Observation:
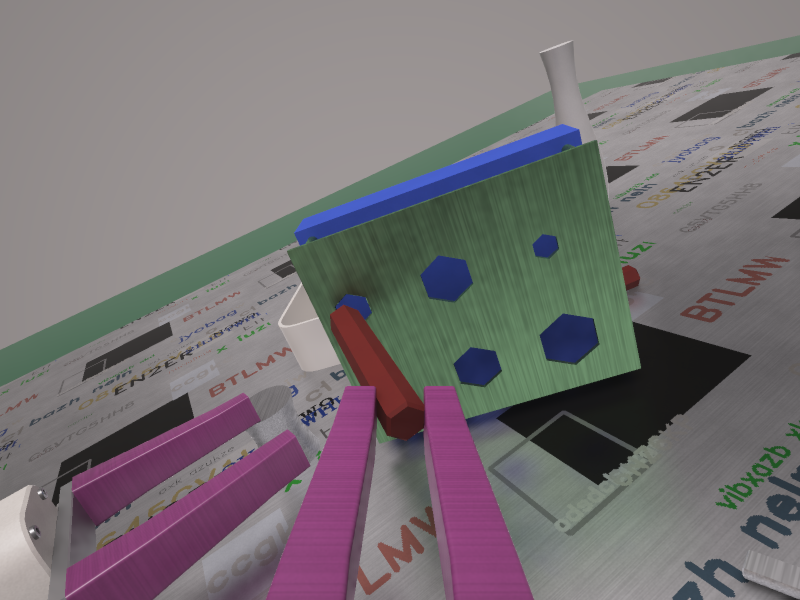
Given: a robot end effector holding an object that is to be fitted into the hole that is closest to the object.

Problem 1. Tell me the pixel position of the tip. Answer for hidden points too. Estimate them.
[343, 318]
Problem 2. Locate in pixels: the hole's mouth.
[353, 310]
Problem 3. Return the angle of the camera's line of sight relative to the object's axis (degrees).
27°
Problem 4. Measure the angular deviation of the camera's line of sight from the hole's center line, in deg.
26°
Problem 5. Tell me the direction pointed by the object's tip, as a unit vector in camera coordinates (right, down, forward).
[-0.34, -0.36, 0.87]
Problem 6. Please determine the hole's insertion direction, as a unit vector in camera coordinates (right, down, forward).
[0.00, -0.41, 0.91]
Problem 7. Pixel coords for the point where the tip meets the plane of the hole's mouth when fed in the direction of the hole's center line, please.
[344, 314]
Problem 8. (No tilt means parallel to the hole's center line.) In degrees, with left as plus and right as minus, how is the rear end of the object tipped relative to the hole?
-19°
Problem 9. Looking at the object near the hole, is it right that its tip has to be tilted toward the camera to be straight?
Yes
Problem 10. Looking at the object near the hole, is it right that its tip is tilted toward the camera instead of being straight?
No
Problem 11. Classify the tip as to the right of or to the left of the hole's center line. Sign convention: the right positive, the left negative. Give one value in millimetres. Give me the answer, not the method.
-3.4
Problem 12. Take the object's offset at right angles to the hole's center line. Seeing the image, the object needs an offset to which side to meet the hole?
The right
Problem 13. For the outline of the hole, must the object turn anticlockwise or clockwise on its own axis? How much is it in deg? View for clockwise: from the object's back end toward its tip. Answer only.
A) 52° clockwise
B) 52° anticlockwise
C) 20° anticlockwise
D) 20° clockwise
C
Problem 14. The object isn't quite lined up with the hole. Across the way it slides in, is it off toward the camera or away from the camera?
away
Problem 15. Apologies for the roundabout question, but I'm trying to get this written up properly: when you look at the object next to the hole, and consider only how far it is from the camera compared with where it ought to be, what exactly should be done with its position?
Move it closer to the camera
